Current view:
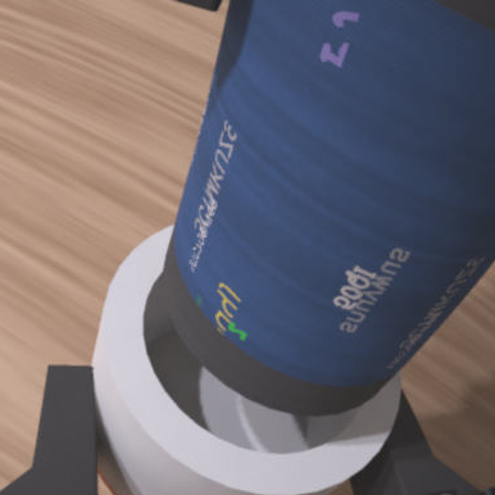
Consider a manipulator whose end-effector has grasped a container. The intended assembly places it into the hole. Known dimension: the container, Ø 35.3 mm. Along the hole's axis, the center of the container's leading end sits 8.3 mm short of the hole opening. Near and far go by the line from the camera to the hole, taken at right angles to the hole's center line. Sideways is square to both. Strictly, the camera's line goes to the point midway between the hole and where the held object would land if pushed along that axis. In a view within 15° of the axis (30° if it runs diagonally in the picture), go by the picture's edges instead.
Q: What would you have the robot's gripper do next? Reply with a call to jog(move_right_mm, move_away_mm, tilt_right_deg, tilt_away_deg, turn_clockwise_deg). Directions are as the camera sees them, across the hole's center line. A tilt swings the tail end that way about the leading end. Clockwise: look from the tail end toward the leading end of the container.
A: jog(-0.2, -0.1, 0, 0, 0)

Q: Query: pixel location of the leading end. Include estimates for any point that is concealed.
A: [283, 304]

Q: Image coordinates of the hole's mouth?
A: [262, 337]

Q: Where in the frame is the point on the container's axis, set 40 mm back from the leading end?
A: [410, 47]

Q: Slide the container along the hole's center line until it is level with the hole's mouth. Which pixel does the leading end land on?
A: [264, 337]
